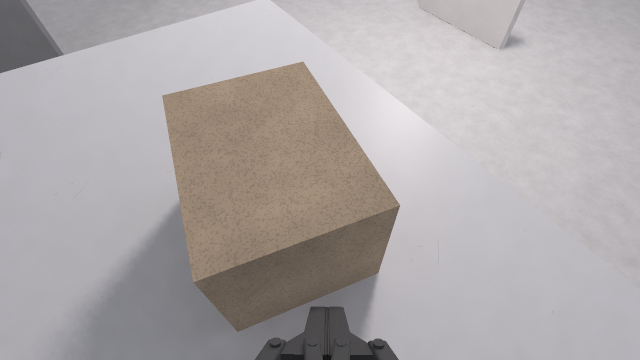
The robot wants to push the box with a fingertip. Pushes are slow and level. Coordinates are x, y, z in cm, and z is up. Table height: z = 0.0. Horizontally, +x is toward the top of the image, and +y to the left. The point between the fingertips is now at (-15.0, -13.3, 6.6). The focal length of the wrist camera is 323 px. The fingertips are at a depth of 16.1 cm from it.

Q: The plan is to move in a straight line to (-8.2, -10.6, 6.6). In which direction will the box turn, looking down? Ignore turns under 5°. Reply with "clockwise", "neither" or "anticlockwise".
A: neither
